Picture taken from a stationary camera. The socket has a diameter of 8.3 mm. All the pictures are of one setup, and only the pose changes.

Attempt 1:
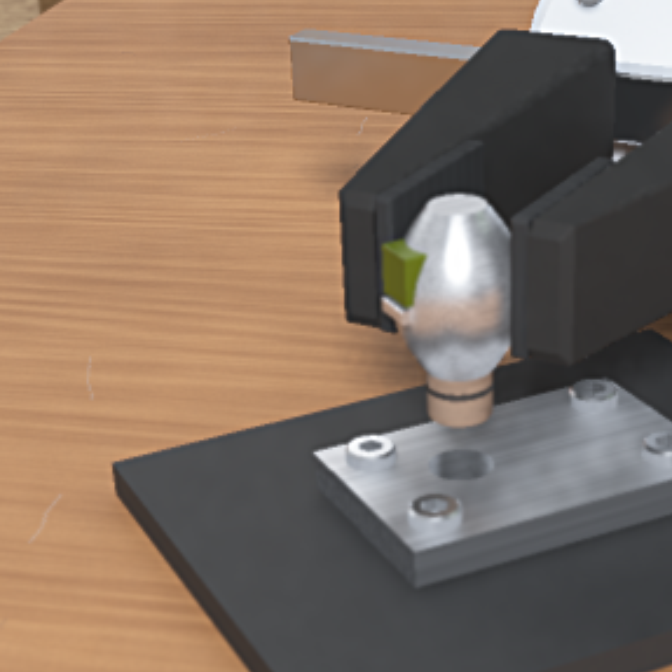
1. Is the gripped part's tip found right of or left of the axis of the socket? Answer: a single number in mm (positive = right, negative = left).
0.0

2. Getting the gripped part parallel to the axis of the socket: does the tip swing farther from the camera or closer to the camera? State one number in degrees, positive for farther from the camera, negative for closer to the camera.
0

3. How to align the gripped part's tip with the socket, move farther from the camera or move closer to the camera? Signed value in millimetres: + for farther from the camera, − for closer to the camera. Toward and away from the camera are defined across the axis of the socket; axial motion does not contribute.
0.0

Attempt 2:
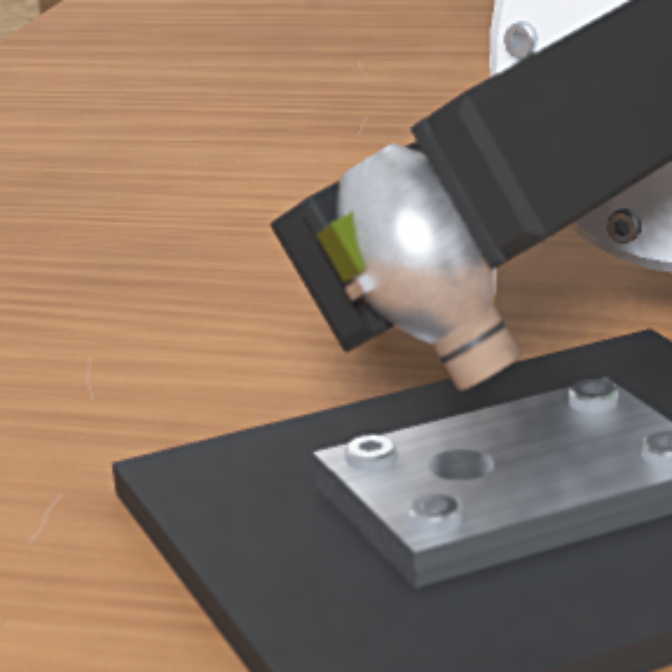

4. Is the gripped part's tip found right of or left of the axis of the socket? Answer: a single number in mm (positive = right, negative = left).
+3.5

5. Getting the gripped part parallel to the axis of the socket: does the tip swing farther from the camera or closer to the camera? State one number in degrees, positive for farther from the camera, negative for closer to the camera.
+20

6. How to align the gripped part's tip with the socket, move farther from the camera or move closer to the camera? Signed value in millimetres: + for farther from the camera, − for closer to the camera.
+17.8

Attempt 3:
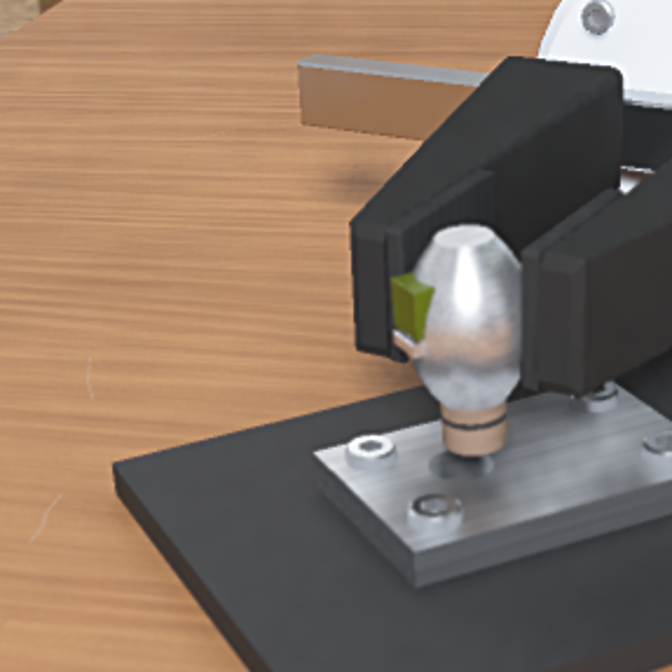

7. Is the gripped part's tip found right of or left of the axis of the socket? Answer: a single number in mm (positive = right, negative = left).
+1.9

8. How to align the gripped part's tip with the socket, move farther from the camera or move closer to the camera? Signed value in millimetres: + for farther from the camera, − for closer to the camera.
+1.1

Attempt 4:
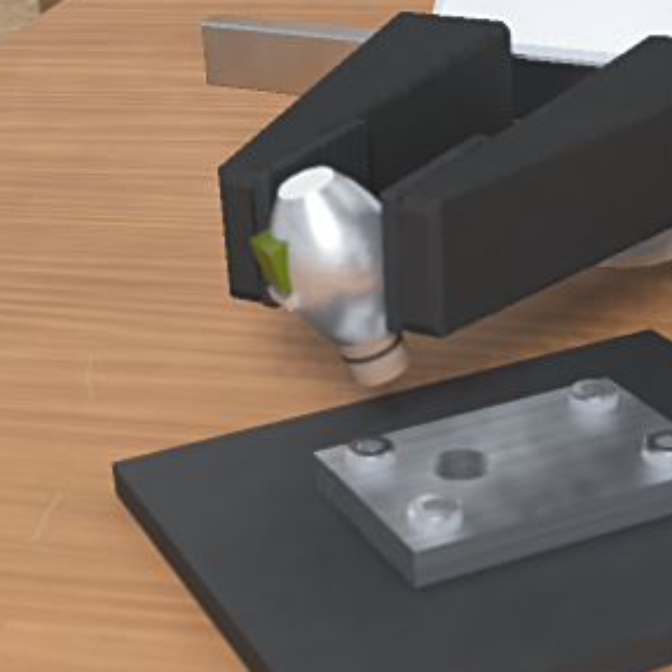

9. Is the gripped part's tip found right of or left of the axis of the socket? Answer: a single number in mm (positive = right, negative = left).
-9.6

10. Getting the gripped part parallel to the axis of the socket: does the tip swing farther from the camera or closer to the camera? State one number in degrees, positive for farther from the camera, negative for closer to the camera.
-6

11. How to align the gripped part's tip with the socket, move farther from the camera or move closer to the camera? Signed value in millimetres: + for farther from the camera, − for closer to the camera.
-7.1

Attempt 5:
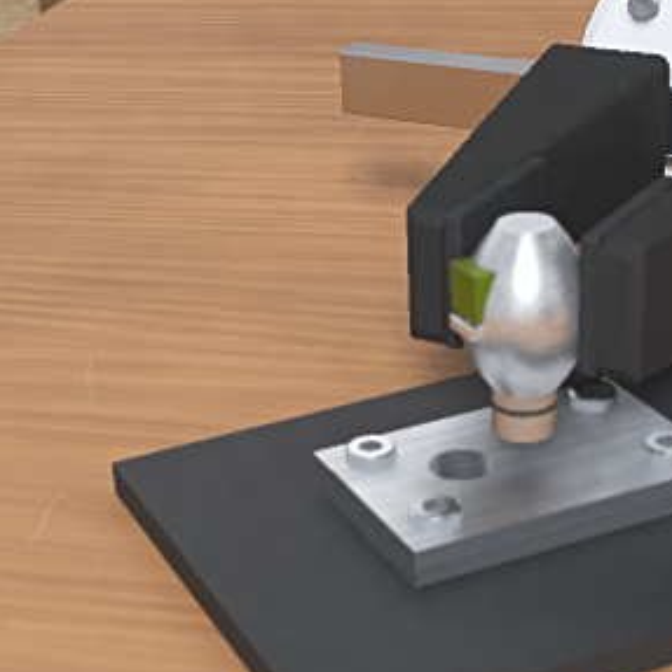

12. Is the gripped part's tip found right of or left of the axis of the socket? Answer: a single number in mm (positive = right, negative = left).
+7.9

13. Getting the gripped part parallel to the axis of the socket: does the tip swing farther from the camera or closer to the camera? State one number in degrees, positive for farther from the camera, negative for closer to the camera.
0

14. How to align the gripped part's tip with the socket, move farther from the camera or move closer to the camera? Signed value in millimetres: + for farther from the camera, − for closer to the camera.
-0.9

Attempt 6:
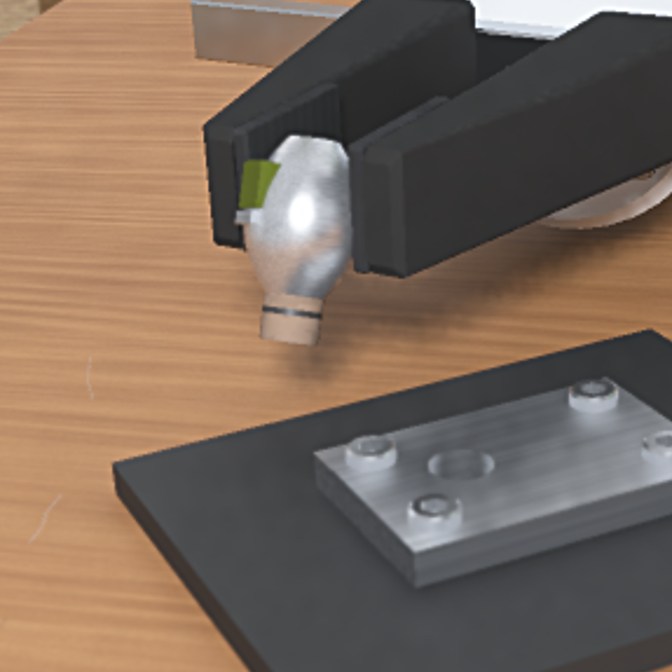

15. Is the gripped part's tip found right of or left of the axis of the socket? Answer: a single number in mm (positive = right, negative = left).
-21.7

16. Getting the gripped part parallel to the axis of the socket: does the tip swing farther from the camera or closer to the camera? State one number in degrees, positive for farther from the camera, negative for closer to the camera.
+24

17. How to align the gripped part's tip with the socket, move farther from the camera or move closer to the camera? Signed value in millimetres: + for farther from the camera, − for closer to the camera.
-22.8

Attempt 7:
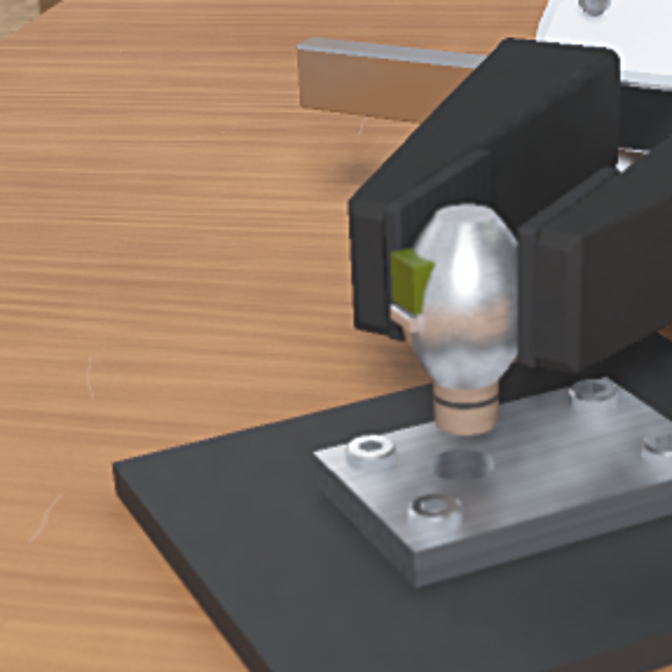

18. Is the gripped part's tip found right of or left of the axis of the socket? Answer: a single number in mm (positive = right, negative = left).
+0.8

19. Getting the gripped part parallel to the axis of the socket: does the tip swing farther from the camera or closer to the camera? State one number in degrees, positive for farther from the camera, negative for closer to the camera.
+2

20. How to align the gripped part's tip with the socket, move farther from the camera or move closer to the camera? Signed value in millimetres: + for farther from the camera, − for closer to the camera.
-1.4
